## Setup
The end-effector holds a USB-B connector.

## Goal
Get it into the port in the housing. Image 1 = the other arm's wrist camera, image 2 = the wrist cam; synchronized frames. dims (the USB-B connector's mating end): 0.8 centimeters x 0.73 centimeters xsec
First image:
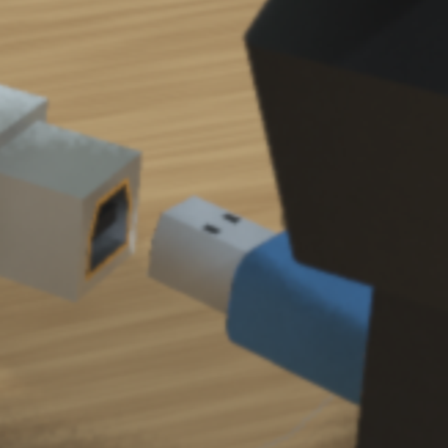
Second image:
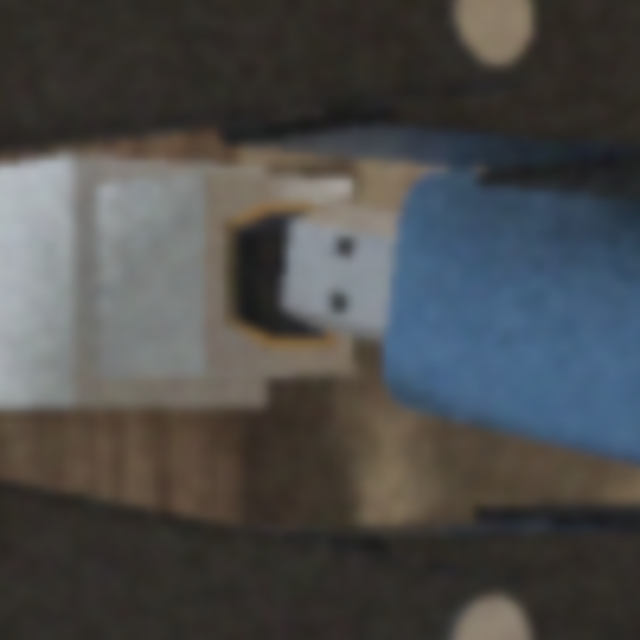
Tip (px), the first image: (172, 233)
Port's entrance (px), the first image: (109, 226)
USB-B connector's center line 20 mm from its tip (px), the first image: (335, 310)
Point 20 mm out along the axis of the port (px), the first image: (283, 282)
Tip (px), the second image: (328, 265)
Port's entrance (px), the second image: (280, 274)
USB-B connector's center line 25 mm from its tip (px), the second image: (600, 319)
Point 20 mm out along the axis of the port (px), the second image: (473, 260)
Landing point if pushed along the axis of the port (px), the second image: (262, 271)
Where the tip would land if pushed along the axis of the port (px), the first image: (111, 213)
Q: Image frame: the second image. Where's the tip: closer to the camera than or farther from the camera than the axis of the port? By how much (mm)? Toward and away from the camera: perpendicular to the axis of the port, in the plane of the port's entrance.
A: Closer, 1.5 mm
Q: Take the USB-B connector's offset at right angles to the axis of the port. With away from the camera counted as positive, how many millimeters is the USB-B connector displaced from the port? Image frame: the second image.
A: -1.5 mm
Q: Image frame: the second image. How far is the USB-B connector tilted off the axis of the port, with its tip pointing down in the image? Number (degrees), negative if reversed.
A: -10
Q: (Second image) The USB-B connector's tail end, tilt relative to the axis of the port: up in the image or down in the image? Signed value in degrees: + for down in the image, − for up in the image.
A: 10
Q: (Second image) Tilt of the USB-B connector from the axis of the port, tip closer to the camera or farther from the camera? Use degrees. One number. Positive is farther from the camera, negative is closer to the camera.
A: -1
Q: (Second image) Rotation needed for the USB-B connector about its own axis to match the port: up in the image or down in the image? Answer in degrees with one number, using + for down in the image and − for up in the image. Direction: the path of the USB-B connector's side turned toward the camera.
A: 1
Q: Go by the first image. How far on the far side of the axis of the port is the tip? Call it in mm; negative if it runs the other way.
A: -0.6
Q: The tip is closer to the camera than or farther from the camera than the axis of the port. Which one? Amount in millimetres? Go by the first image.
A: Closer, 0.6 mm
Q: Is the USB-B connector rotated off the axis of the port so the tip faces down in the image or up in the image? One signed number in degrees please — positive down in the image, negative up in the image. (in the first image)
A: -7
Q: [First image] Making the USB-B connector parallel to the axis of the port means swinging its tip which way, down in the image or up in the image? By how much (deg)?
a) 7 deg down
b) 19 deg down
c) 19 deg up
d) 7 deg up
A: a
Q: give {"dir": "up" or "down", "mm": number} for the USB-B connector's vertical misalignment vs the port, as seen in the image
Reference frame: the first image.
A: {"dir": "up", "mm": 1.4}
